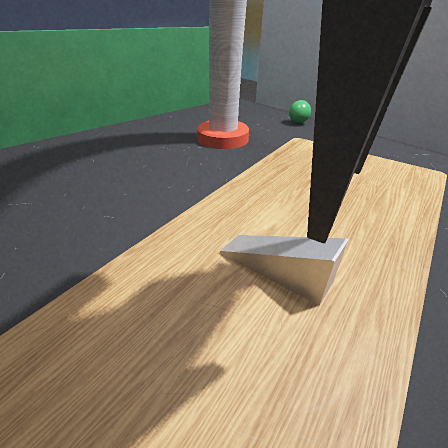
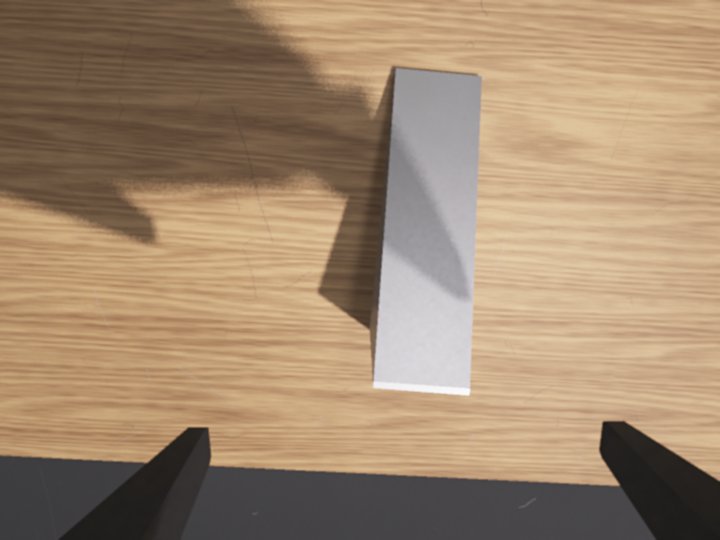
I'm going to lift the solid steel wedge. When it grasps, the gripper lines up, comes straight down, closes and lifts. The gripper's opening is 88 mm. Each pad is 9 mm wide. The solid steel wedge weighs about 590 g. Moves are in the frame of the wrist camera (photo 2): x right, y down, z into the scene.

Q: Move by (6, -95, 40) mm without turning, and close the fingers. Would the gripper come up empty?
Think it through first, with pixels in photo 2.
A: Open fingertips: (268, 83) and (558, 79)
Their height above the table: 26 mm
Way in: clear.
Between the pads: nothing. They close 18 mm short of it.
Answer: Yes

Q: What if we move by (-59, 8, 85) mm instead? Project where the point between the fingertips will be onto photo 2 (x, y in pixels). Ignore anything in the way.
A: (235, 388)

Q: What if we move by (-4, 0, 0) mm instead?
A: (386, 438)
